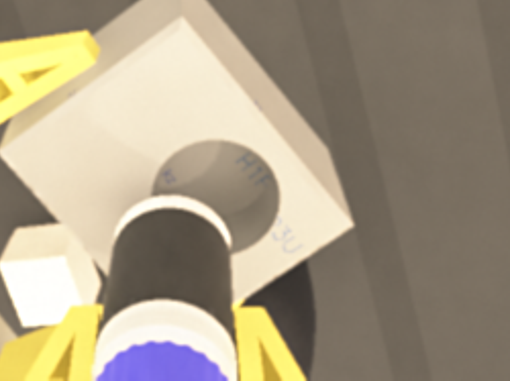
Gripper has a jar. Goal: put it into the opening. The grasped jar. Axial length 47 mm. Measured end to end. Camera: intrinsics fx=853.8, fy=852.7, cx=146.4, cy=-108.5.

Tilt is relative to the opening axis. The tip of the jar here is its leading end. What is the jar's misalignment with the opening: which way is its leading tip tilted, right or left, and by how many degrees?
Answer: Right, 2 degrees

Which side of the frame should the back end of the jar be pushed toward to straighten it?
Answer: Right

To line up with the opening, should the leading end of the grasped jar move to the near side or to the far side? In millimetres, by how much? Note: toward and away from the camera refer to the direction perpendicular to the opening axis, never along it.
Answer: near side, 6.1 mm

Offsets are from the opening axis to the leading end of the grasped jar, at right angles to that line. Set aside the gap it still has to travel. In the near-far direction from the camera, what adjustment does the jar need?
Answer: Move it nearer the camera.

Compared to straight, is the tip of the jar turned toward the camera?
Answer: Yes

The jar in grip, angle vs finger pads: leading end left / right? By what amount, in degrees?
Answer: right, 2°

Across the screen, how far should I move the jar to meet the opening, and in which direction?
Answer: 7.9 mm to the right
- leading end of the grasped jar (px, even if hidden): (172, 241)
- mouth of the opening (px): (215, 198)
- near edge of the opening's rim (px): (213, 139)
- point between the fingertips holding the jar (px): (166, 318)
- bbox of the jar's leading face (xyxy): [126, 199, 219, 281]
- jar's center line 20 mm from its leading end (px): (167, 322)
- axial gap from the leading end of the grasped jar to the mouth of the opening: 3.2 mm
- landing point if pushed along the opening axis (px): (172, 230)
